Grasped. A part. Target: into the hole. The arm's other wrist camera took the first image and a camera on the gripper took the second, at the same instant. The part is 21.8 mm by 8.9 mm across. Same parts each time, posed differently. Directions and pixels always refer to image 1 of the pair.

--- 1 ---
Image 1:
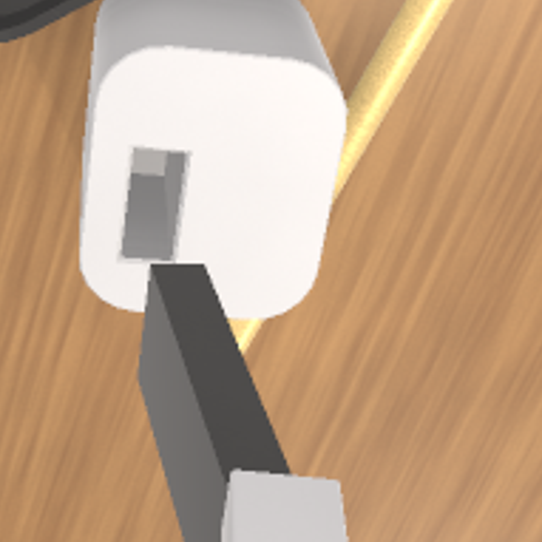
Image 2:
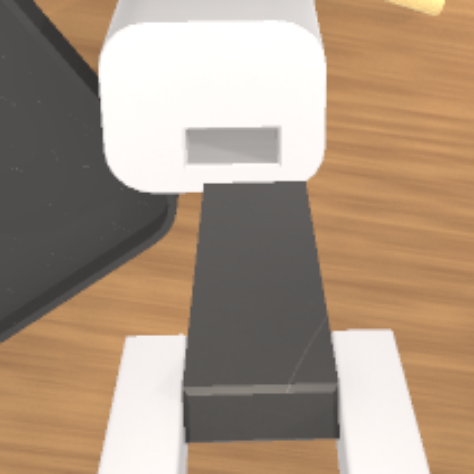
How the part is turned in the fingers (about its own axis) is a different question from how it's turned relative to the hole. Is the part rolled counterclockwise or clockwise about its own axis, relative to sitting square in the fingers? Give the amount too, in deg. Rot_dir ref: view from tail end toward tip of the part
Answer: 0°
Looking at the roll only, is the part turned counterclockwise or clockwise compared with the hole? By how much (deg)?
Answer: 1° counterclockwise
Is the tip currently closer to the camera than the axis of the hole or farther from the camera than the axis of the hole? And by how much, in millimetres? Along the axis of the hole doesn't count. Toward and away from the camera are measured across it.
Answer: 6 mm farther
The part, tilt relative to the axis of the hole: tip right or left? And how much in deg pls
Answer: 8° left
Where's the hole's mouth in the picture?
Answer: (153, 207)

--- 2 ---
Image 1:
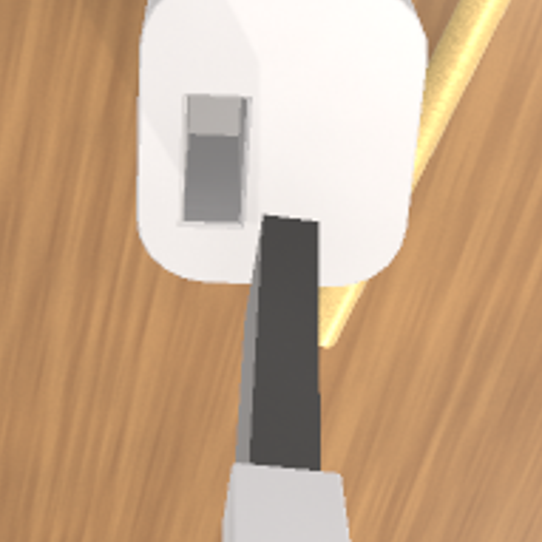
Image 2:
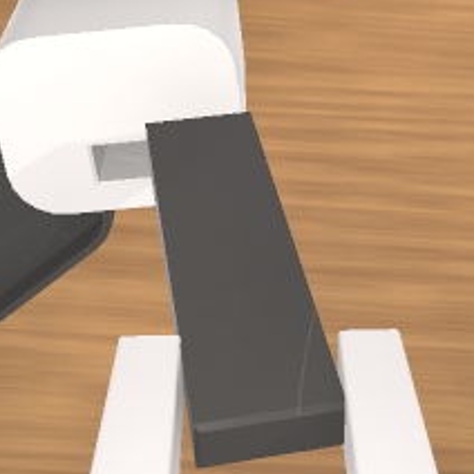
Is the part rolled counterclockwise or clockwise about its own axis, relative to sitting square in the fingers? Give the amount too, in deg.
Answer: 0°
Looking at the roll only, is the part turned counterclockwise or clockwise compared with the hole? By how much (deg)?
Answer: 5° clockwise
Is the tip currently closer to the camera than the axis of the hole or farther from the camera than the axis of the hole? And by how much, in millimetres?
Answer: 15 mm farther
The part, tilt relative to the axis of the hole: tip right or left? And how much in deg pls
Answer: 3° right
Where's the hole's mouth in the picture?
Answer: (214, 163)

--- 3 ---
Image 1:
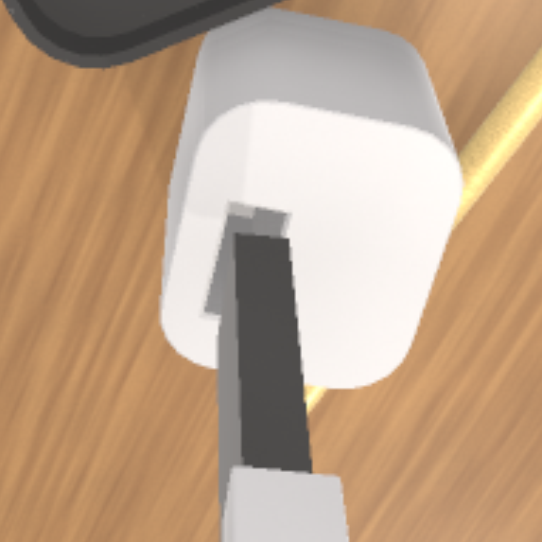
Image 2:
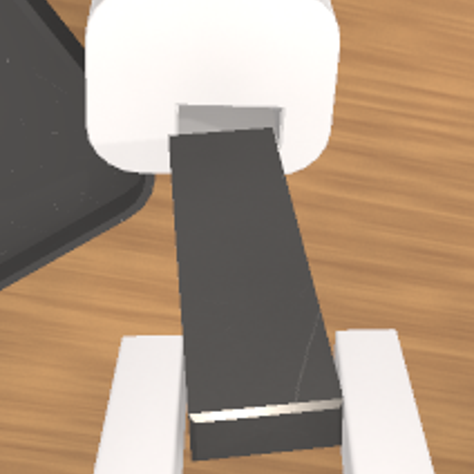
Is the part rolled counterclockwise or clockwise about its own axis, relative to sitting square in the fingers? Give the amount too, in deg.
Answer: 0°
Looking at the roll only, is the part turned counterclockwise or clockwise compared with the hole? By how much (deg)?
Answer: 5° counterclockwise
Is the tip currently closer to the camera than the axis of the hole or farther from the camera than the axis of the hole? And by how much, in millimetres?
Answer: 2 mm closer
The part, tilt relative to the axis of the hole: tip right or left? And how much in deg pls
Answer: 1° left
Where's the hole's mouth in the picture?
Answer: (244, 266)

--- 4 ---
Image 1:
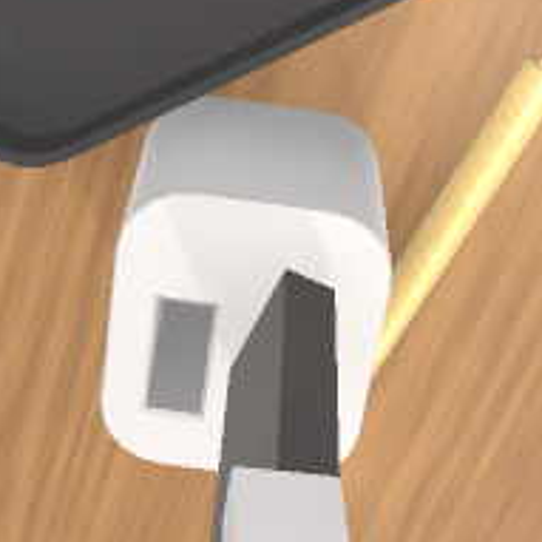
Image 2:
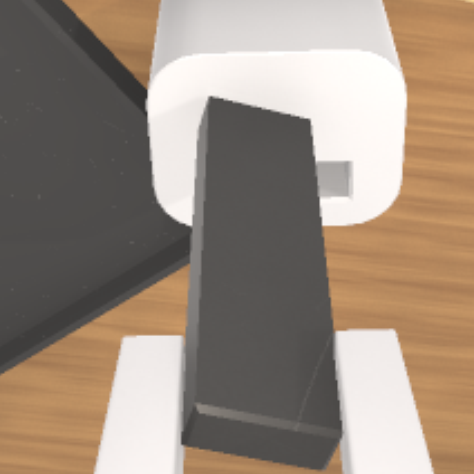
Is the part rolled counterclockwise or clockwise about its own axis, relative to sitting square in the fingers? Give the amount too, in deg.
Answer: 17° clockwise
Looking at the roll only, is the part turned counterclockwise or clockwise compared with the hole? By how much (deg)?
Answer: 17° clockwise
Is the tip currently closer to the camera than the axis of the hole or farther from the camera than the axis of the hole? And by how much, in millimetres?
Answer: 8 mm closer
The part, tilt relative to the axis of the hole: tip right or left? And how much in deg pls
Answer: 1° right
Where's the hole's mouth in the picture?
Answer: (178, 359)

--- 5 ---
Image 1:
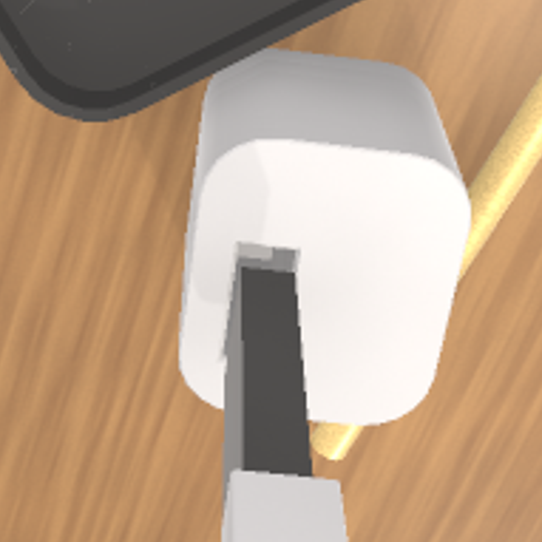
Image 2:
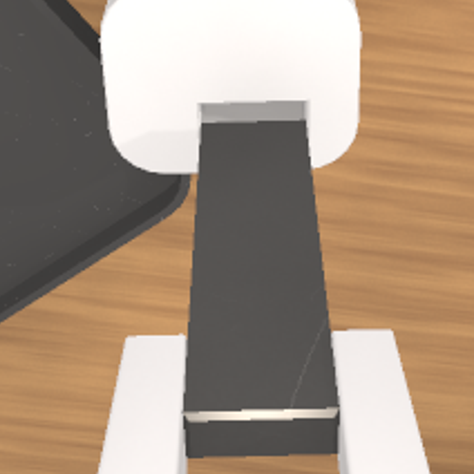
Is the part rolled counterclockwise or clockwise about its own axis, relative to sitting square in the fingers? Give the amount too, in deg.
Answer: 0°
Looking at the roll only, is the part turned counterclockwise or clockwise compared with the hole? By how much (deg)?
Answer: 0°
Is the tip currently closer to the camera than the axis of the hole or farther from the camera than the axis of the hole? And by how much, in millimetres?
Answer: 0 mm
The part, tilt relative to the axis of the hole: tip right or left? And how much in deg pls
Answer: 0°
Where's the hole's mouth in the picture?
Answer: (258, 306)

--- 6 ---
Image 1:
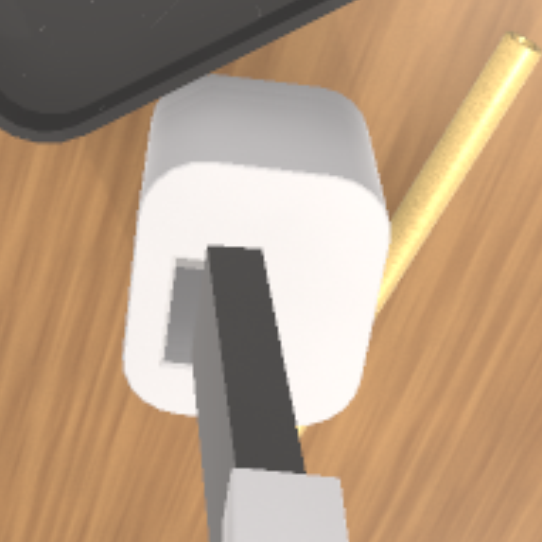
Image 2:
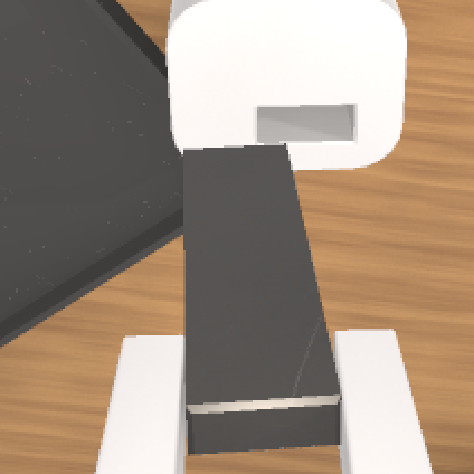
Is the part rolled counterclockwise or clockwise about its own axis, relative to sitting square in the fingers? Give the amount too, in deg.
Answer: 0°
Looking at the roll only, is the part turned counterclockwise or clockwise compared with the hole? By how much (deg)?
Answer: 0°
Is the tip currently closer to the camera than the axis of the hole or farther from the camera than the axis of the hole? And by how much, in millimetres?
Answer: 16 mm closer
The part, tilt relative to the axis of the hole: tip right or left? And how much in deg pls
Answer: 5° left
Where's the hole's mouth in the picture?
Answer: (195, 315)
